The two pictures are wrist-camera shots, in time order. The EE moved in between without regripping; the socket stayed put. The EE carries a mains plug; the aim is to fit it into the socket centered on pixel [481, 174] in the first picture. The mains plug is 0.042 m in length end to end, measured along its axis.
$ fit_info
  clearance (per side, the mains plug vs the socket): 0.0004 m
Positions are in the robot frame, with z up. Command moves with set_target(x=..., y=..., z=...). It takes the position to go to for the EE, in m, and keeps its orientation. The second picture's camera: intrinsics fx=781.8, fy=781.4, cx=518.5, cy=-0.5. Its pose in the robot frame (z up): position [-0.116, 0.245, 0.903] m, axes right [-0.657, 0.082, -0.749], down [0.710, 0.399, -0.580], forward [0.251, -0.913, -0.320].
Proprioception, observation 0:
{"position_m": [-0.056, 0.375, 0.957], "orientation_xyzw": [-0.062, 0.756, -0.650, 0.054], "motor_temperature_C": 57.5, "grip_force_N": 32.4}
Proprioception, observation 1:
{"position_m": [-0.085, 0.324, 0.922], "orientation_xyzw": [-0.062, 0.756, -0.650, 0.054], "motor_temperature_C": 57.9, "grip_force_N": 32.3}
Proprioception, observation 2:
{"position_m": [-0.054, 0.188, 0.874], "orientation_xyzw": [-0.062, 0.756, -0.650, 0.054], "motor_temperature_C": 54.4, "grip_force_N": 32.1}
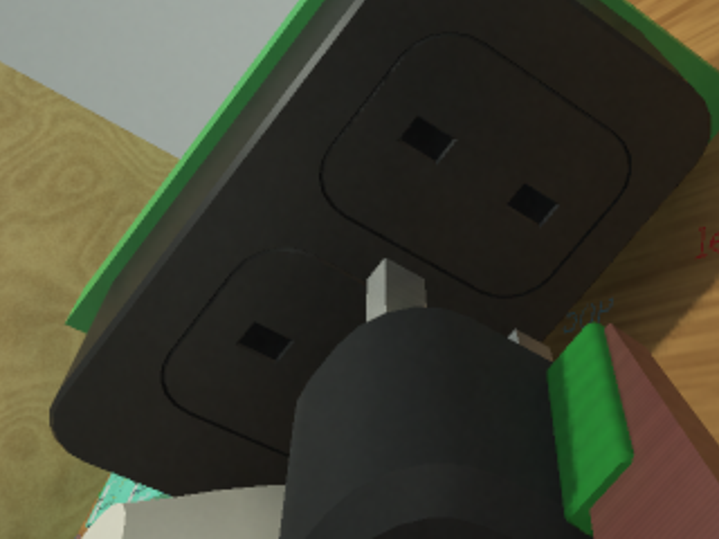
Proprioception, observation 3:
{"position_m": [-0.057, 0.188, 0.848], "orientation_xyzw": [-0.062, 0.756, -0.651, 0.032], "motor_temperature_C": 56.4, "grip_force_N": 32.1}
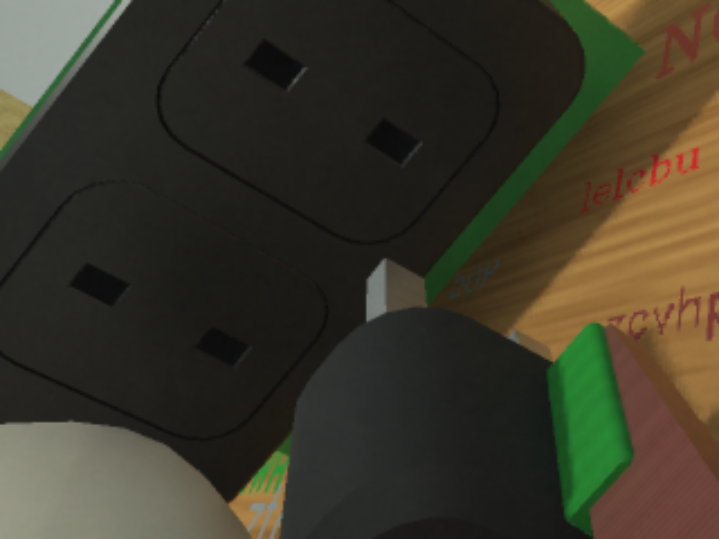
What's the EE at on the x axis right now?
-0.057 m

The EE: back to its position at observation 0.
set_target(x=-0.056, y=0.375, z=0.957)
